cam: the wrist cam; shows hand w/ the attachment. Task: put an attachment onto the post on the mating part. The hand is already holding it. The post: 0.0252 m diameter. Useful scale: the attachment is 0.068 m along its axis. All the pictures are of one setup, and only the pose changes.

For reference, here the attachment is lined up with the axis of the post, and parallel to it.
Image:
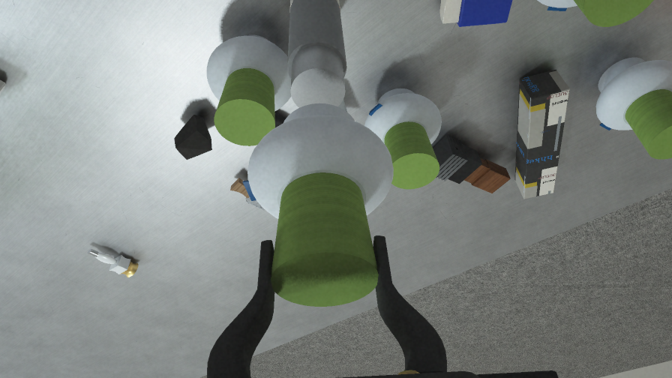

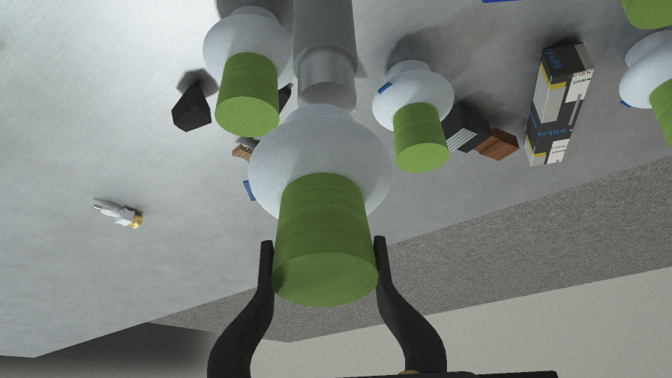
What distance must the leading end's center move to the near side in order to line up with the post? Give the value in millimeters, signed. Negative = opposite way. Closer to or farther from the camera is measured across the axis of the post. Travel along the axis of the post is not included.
+2.2
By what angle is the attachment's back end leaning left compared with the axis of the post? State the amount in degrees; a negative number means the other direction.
-0.4
